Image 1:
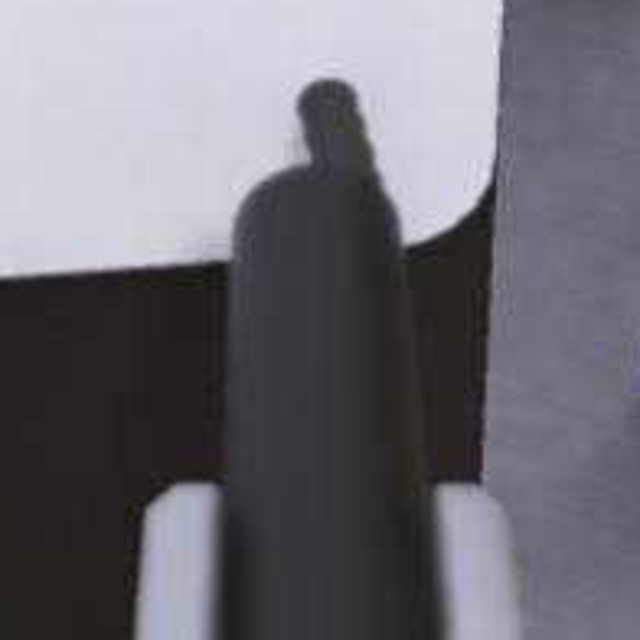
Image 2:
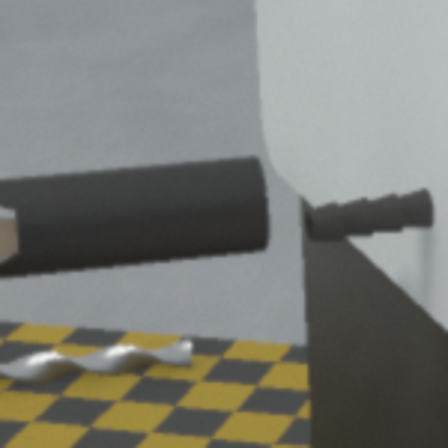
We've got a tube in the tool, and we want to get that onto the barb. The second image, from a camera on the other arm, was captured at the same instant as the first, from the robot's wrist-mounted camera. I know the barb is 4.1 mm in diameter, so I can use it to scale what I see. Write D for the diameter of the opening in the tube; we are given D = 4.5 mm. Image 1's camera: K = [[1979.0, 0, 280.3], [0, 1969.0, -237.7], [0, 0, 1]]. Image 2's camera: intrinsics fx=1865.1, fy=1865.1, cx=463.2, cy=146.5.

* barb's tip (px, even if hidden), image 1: (358, 217)
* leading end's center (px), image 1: (317, 232)
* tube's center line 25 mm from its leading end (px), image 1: (326, 561)
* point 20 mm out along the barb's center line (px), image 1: (422, 451)
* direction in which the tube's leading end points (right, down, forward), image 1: [0.00, -0.37, 0.93]
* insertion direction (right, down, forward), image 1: [-0.12, -0.37, 0.92]
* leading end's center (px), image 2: (262, 203)
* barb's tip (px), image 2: (309, 225)
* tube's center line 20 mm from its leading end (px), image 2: (57, 223)
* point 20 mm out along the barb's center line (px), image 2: (108, 255)
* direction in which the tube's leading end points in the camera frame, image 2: [0.96, -0.09, 0.25]
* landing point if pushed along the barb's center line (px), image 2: (299, 198)
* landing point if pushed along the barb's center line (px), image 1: (307, 193)
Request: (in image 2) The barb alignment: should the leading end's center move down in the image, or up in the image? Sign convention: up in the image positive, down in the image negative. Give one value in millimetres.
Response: -2.9
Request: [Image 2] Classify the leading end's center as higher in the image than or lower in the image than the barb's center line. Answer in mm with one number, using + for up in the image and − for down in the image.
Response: 2.9
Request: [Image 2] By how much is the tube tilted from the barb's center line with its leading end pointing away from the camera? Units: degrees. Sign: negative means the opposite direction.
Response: -6.7
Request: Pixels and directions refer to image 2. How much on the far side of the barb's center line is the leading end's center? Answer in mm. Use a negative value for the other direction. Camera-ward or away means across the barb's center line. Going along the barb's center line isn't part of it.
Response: 2.2
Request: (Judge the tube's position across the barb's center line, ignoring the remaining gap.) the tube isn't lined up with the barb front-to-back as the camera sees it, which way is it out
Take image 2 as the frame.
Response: back, away from the camera
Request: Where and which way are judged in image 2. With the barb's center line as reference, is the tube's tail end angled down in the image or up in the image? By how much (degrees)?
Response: up, 2.5°
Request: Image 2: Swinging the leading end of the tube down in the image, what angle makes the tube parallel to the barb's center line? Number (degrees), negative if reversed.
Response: -2.5
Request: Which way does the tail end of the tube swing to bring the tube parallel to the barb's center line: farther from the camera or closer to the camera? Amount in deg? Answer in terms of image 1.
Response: farther, 1.7°
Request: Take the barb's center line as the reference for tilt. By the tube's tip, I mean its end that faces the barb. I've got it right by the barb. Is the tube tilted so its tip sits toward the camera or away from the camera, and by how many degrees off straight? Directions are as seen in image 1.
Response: Tip away from the camera, 1.7°
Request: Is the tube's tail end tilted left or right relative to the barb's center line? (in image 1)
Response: left
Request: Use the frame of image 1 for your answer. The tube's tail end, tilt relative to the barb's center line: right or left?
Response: left
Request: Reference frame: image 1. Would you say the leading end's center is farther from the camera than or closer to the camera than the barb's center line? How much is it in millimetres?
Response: closer, 2.6 mm
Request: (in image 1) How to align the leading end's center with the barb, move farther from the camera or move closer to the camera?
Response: farther
